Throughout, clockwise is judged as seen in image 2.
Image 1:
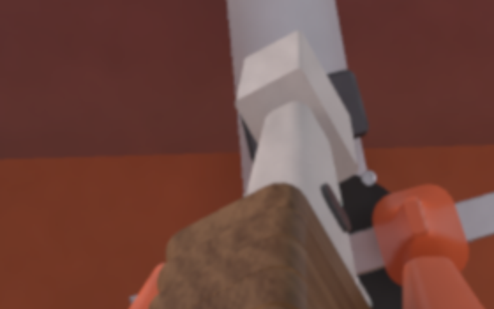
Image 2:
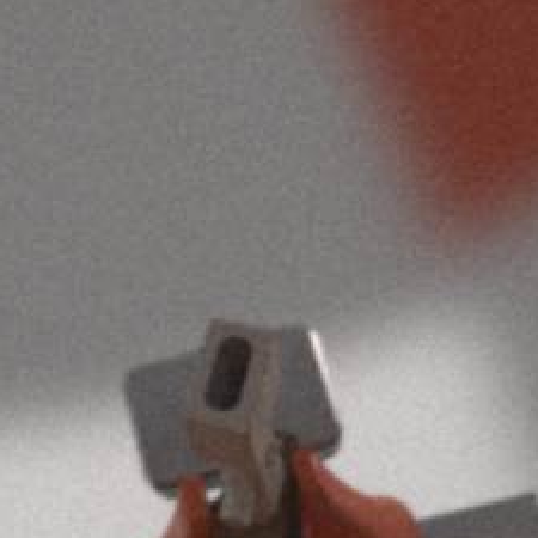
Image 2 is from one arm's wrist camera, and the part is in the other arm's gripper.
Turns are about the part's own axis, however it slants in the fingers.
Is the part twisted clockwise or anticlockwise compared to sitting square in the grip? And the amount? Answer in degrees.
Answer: 28.0° clockwise
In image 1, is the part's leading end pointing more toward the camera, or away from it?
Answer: Away
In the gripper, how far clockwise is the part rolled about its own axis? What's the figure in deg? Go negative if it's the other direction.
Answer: 28.0
